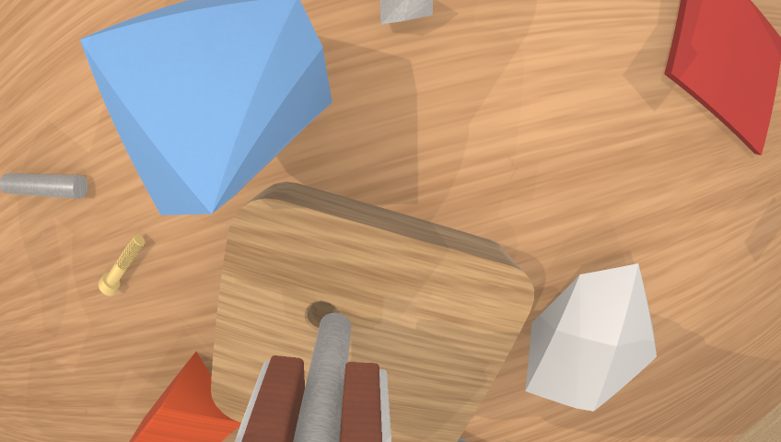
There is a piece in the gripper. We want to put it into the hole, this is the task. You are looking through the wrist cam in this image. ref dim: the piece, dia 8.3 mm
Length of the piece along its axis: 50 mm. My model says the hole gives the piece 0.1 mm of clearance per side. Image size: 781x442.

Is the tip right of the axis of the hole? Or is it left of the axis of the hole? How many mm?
3.9 mm right

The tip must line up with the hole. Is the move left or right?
left

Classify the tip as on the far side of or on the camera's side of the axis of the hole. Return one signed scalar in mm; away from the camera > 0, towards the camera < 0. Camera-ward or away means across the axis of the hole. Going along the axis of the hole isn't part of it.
0.7

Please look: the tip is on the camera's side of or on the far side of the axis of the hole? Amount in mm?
0.7 mm to the far side
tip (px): (335, 326)
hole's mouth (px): (322, 316)
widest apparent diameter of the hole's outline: 32 px
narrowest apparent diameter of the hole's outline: 27 px
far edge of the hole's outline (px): (320, 329)
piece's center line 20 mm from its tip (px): (327, 374)
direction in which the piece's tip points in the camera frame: [-0.04, -0.28, 0.96]
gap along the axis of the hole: 2.3 mm
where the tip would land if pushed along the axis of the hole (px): (336, 321)
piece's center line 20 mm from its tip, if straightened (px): (328, 374)
